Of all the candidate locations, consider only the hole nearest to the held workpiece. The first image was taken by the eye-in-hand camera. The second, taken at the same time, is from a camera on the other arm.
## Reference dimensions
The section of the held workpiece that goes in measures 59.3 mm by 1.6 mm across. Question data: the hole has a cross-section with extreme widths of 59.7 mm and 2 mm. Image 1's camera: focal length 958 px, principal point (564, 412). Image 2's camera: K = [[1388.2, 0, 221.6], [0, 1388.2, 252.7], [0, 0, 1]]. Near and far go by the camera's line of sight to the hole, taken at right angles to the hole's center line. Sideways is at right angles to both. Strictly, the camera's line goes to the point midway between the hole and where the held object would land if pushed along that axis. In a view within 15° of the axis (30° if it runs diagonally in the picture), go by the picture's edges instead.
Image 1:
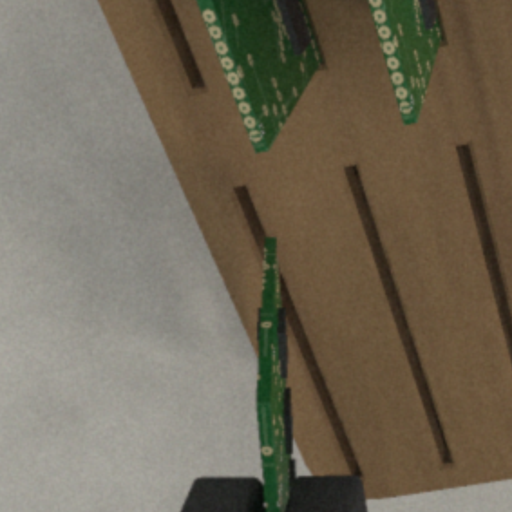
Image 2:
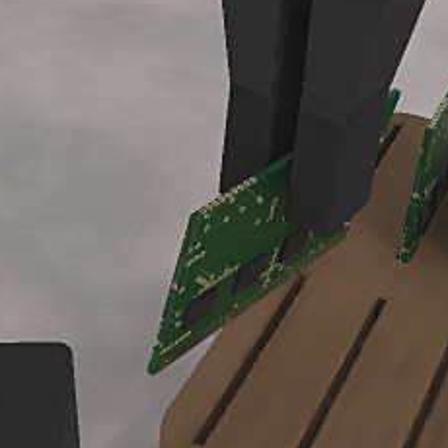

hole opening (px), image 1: (304, 349)
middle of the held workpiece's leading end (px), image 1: (282, 400)
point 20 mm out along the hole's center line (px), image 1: (279, 420)
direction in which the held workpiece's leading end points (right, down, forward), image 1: [-0.21, -0.63, 0.75]
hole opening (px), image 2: (255, 349)
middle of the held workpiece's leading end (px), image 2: (252, 301)
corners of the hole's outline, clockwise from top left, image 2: (299, 272), (308, 275), (204, 441), (193, 438)
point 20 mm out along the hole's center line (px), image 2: (267, 267)
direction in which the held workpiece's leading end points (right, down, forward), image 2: [-0.22, 0.71, 0.67]
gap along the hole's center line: 12.3 mm
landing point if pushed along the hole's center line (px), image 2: (245, 351)
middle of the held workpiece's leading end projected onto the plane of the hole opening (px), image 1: (298, 357)
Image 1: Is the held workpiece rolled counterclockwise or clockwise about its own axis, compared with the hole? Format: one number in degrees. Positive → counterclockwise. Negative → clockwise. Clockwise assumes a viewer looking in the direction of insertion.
-17
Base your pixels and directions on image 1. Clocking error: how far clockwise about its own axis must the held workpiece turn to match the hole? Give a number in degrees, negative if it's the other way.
-17
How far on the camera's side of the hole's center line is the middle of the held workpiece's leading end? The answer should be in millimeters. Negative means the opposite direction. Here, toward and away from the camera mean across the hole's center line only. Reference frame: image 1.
-2.1
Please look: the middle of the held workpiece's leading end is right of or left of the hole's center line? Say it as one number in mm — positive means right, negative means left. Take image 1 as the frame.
-0.5
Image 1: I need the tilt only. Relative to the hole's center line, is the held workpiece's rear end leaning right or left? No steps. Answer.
right
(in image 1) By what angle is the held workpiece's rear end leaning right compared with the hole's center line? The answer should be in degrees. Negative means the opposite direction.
11
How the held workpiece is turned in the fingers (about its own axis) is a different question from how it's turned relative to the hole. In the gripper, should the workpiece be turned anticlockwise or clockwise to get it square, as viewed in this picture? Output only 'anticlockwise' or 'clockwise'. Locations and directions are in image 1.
anticlockwise
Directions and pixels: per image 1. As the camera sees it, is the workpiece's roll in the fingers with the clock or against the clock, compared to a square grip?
with the clock
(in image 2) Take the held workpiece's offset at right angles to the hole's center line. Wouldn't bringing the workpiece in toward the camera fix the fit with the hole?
No
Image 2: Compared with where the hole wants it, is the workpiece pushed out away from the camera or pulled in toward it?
Pulled in
